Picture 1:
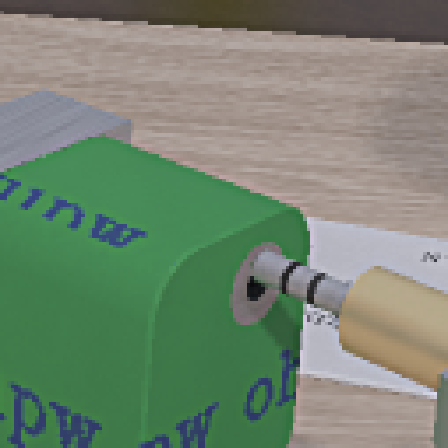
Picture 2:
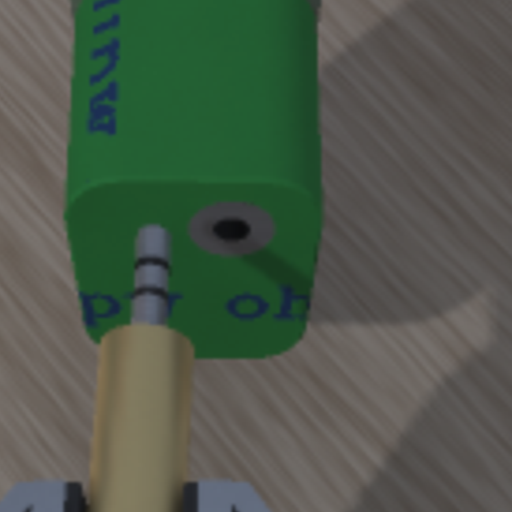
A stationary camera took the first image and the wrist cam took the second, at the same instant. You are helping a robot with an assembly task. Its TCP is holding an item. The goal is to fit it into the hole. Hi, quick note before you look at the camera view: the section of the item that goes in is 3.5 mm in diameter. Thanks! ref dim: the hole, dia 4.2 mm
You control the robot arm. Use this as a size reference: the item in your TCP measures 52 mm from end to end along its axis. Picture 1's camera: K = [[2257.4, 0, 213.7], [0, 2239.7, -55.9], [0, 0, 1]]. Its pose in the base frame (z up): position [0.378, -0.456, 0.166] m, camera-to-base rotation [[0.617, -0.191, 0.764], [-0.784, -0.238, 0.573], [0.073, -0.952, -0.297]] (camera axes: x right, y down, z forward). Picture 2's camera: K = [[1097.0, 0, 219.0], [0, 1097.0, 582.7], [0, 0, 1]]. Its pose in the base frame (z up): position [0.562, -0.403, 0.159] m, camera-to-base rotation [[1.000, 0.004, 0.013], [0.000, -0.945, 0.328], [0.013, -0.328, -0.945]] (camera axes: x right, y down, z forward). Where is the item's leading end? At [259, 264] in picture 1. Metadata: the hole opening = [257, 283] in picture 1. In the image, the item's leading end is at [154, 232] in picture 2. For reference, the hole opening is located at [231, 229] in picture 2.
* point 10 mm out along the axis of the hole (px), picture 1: [331, 313]
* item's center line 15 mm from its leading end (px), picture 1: [373, 313]
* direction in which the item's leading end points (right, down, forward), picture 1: [-0.76, -0.25, 0.60]
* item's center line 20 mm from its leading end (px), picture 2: [143, 403]
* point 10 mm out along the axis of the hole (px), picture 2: [232, 306]
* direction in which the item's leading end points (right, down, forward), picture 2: [0.03, -0.94, 0.33]
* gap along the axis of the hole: 0.006 m
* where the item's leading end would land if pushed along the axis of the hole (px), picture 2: [155, 186]
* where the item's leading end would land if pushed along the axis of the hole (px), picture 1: [216, 247]
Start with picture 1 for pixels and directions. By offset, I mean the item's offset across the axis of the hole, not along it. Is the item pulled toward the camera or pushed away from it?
pulled
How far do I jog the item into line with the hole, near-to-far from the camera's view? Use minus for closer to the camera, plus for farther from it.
+11 mm
